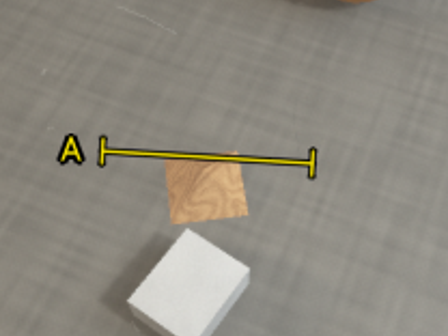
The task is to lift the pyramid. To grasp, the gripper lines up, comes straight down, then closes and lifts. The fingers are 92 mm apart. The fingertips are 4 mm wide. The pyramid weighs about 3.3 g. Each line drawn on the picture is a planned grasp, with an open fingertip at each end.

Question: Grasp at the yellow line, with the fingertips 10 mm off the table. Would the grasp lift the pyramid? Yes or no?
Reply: No
